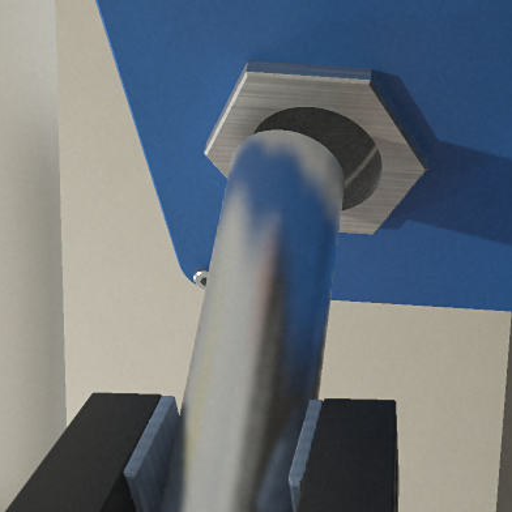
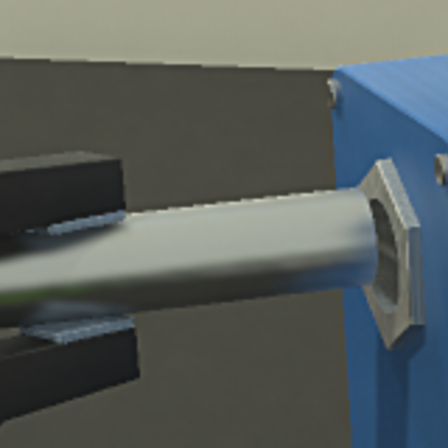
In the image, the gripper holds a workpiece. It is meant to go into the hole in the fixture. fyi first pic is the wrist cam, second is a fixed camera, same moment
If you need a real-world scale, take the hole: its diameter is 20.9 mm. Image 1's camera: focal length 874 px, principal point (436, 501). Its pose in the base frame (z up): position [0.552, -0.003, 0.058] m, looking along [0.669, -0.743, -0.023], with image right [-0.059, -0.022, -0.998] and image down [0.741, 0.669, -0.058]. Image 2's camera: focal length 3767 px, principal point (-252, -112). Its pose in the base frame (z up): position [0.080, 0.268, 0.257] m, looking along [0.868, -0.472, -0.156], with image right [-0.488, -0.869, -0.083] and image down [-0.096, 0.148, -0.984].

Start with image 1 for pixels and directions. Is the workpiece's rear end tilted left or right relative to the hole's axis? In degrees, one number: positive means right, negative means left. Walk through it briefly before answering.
Tip at (288, 176)
50 mm back along its center line: (243, 455)
If it were straight, that would be at (243, 455)
The difference has a component of 0.0 px left
At about 7.85 px/mm, that's 0.0 / 7.85 = 0.0 mm
Its rear end leans asin(0.0 / 50) = 0° that way
So: 0
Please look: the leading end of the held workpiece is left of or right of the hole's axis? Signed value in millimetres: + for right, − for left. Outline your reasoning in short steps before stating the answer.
Tip at (288, 176), hole at (316, 163)
Gap along the axis ≈ 3.3 mm
Pushed straight in, it lands at (290, 161)
Its miss has a component of 25.6 px left
Scale that way ≈ 6.49 px/mm
Offset = 25.6 / 6.49 = 3.9 mm
So: -3.9
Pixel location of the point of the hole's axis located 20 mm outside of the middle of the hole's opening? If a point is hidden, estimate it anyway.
(302, 260)
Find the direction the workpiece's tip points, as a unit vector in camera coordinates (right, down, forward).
[0.04, -0.89, 0.45]
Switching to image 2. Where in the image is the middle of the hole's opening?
(381, 256)
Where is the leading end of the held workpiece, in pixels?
(362, 236)
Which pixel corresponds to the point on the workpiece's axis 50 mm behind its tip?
(90, 268)
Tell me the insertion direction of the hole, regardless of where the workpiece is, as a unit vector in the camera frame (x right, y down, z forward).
[0.99, -0.10, 0.12]
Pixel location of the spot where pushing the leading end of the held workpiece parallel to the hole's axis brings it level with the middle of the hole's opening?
(380, 234)
